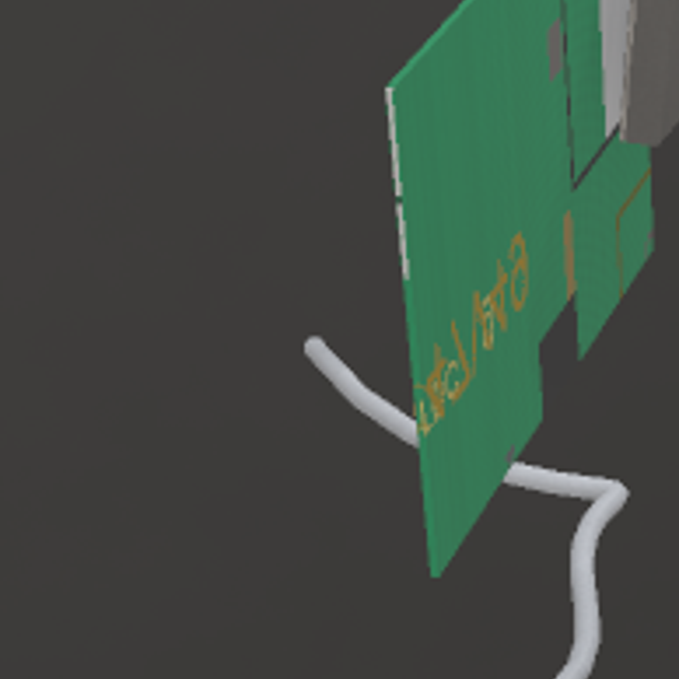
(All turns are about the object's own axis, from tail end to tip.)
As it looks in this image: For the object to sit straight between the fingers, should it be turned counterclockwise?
no

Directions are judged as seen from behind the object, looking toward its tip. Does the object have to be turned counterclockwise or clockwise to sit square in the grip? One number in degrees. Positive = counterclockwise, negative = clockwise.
+8
